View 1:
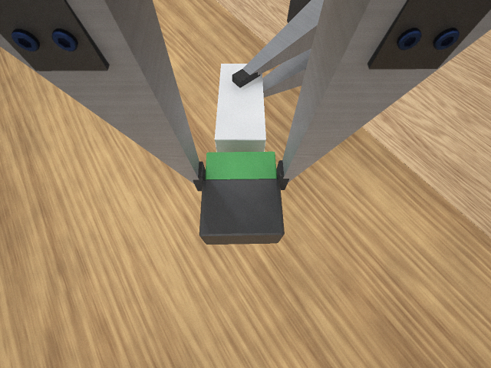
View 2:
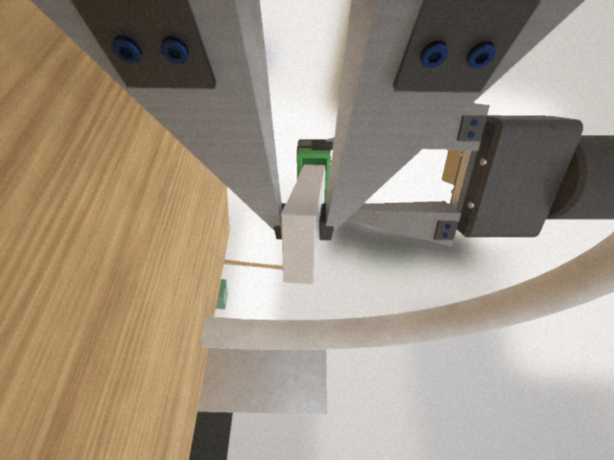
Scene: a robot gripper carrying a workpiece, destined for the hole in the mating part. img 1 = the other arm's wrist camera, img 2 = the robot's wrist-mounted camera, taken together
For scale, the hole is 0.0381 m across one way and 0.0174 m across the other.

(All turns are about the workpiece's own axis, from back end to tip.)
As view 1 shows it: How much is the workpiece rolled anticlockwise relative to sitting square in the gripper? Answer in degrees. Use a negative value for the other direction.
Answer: 0

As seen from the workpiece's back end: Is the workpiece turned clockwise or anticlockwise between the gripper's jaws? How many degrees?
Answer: 0 deg

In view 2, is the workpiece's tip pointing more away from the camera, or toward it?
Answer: away
